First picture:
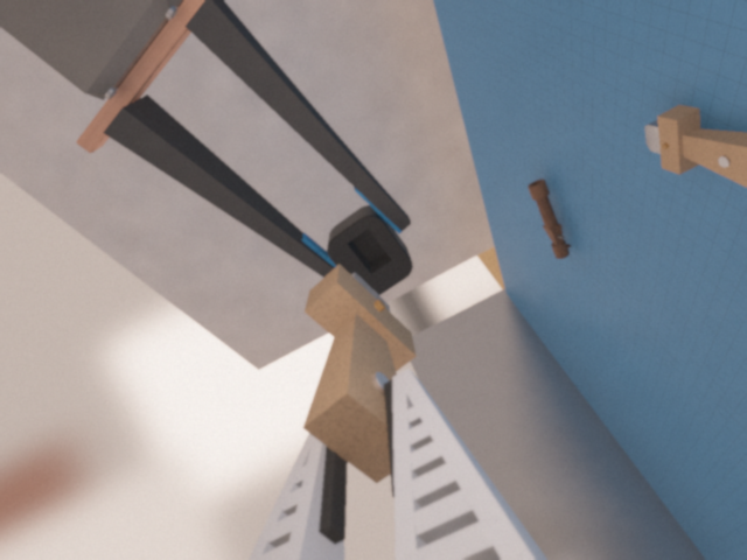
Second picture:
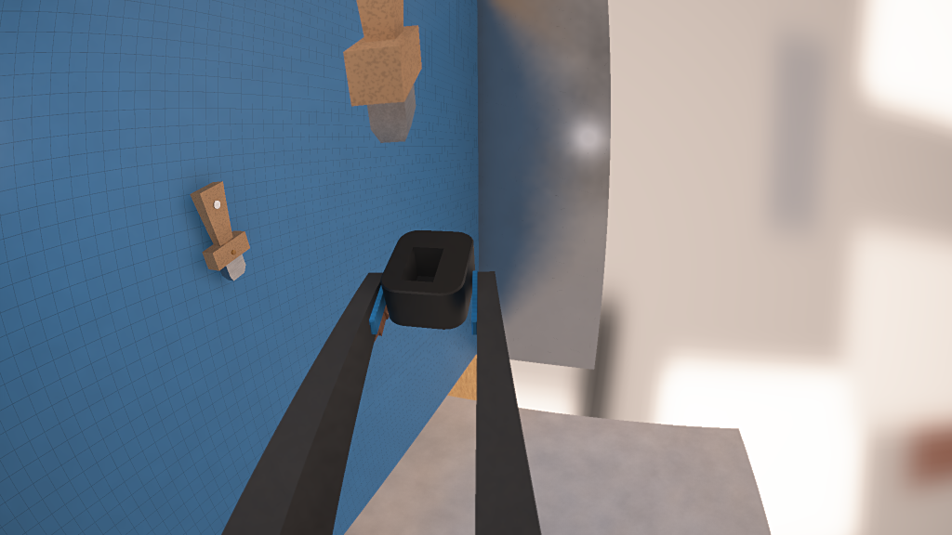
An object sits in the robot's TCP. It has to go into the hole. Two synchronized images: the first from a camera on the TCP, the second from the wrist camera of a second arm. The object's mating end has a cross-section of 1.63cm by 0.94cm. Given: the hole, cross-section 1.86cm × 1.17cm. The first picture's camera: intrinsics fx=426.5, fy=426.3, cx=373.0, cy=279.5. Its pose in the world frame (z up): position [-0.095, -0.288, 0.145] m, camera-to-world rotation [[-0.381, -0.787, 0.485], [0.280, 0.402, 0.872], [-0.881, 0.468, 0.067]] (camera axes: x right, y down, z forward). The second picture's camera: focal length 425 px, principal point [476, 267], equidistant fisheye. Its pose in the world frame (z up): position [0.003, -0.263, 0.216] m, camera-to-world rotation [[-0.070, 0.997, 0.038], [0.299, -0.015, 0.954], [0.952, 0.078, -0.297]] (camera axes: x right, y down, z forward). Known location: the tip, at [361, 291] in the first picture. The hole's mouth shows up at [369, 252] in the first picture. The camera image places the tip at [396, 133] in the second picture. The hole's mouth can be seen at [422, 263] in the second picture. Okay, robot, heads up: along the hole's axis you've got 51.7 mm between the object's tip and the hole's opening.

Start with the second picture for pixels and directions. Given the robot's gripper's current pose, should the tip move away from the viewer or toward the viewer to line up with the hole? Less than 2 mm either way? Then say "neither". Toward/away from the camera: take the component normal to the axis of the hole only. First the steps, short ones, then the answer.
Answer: The second picture: tip at [396, 133], hole at [422, 263]
The first picture: tip at [361, 291], hole at [369, 252]
Let g be the gap along the axis, d the offset away from the second picture's camera, and s the offset to the right in the second picture
s ≈ -2.1 mm
In the second picture it looks 36.0 mm out along the axis: 0.78 g + 0.62 d + 0.01 s = 36.0
In the first picture it looks -4.1 mm across the axis (right is positive): 0.76 d - 0.65 s = -4.1
Solving: g = 51.9 mm, d = -7.2 mm
Answer: Away

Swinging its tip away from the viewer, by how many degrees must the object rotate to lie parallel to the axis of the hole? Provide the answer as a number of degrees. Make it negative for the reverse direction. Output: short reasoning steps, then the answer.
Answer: If it were straight, the object would be seen about 69° from end-on
It's seen about 68° from end-on
Its rear end leans 69 - 68 = 1° toward the viewer, so its tip points away from the viewer
Answer: -1

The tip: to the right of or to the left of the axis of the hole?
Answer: Left

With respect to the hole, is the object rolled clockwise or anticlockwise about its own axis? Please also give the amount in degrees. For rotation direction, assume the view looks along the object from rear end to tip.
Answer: Anticlockwise, 7°

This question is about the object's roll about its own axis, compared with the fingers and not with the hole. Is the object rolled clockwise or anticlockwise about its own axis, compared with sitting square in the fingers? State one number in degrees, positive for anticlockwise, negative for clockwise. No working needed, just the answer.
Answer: 7

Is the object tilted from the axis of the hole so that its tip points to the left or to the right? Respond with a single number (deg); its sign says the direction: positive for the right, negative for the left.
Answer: 0

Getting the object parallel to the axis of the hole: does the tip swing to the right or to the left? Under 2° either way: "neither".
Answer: neither
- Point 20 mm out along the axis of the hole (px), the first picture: [371, 269]
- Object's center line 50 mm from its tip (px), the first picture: [362, 388]
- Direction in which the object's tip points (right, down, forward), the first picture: [-0.03, -0.41, 0.91]
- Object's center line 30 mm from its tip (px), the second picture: [384, 25]
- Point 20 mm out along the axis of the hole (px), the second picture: [415, 215]
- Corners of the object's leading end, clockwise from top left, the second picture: [388, 126], [411, 125], [405, 141], [380, 142]
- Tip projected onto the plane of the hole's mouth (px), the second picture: [418, 277]
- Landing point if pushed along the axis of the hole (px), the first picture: [358, 239]
